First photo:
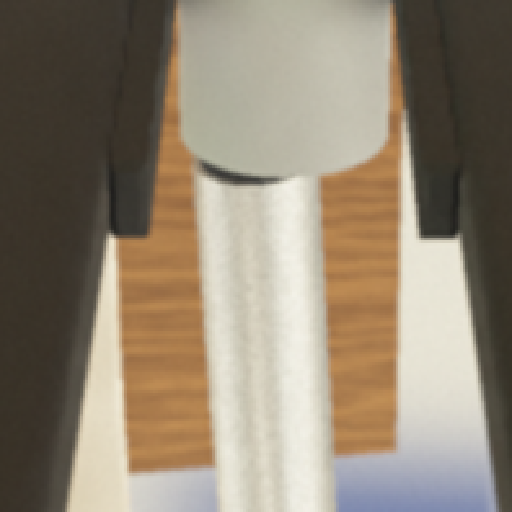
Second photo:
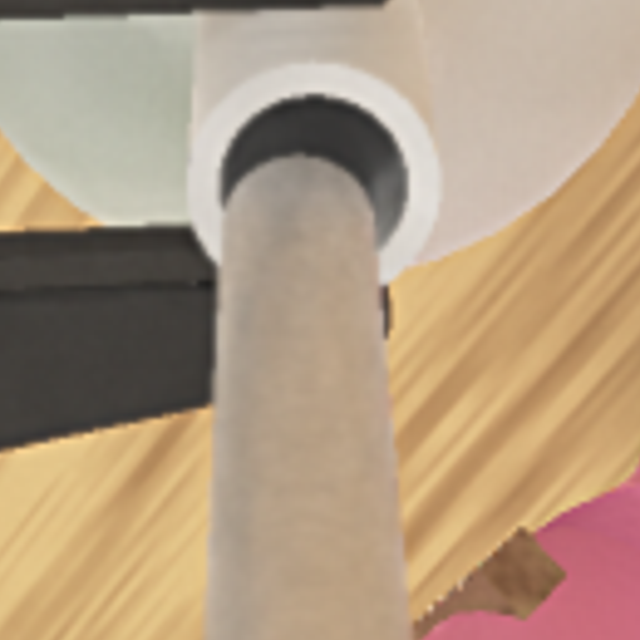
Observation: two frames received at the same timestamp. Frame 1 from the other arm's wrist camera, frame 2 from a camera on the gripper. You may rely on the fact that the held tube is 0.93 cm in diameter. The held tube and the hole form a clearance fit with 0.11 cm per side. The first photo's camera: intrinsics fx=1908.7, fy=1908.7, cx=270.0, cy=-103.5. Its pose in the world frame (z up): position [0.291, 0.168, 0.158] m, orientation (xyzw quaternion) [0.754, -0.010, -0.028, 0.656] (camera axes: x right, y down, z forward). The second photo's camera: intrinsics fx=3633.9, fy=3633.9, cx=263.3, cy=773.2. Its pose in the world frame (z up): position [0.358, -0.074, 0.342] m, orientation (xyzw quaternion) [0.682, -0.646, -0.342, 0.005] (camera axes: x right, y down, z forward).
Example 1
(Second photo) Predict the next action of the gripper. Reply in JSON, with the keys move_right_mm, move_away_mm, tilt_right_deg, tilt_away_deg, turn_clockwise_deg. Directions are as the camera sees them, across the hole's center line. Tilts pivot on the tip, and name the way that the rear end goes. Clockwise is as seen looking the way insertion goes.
{"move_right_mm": 1.0, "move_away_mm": -2.2, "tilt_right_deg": 0, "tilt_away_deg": 3, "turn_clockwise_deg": 0}
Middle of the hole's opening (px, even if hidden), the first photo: (284, 129)
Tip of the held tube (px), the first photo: (254, 156)
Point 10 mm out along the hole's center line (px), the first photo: (283, 248)
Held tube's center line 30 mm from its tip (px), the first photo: (276, 495)
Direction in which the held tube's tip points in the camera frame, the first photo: [-0.05, -0.94, -0.33]
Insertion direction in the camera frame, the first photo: [0.00, -0.94, -0.33]
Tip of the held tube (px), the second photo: (298, 231)
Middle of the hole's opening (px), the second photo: (313, 186)
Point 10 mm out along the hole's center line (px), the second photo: (315, 243)
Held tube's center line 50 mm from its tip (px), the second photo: (305, 531)
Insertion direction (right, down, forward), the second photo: [0.00, -0.47, 0.88]
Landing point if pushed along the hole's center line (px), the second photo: (298, 221)
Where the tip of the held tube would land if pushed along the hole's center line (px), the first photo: (254, 134)
